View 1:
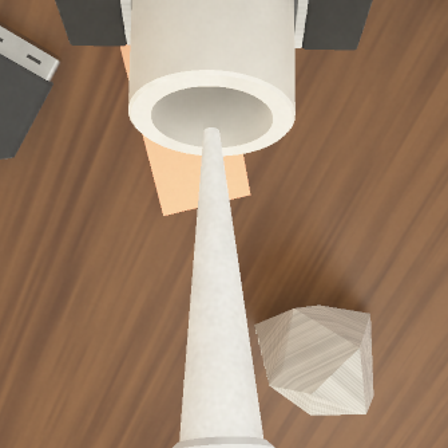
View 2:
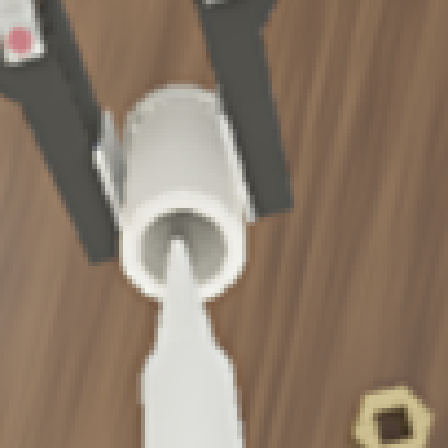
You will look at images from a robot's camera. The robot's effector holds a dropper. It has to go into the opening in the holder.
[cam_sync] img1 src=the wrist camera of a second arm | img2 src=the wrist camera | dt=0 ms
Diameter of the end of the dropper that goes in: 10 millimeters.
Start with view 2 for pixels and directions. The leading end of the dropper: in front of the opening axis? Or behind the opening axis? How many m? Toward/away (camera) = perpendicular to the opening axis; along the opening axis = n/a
in front, 0.003 m
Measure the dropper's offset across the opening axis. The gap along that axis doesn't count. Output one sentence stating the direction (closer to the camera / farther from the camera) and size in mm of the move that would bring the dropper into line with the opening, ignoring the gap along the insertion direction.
Move it 3 mm farther from the camera.
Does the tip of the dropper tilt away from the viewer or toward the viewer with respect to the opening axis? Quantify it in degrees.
away, 1°
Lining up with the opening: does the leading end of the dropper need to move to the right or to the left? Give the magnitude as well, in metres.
right, 0.001 m
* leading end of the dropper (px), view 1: (211, 131)
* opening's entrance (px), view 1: (212, 119)
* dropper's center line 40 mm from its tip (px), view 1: (221, 442)
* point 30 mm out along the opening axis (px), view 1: (209, 339)
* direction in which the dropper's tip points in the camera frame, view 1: [-0.04, -0.98, 0.20]
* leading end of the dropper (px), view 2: (177, 244)
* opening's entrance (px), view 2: (182, 250)
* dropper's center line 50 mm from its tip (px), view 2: (190, 414)
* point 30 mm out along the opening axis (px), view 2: (183, 344)
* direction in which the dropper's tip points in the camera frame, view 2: [-0.06, -0.60, 0.80]
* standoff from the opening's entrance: 0.003 m
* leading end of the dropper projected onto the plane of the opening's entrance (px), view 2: (177, 234)
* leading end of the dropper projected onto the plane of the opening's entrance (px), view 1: (211, 106)
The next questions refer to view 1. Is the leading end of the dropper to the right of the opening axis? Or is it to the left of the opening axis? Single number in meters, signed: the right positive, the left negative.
0.000
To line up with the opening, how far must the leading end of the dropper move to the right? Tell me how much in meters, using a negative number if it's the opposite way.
0.000
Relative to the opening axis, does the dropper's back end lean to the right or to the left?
right
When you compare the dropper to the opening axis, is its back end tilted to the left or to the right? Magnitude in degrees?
right, 2°
